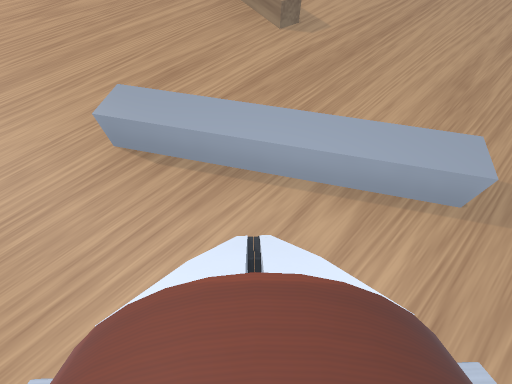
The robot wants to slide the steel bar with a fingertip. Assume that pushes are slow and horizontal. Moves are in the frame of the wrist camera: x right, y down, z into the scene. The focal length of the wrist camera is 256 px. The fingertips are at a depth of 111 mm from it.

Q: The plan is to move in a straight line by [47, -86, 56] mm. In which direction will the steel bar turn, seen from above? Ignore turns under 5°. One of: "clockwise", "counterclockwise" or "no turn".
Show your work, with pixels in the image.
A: The push goes from [253, 242] to [327, 93].
In the image, it goes mostly up.
The center of mass is at [278, 141].
The push's line passes right of the center of mass.
Pushing up, right of the center of mass, turns it counterclockwise.
Answer: counterclockwise

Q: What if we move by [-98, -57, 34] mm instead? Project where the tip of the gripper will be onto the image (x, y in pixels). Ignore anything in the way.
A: [81, 130]

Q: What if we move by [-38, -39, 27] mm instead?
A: [185, 161]
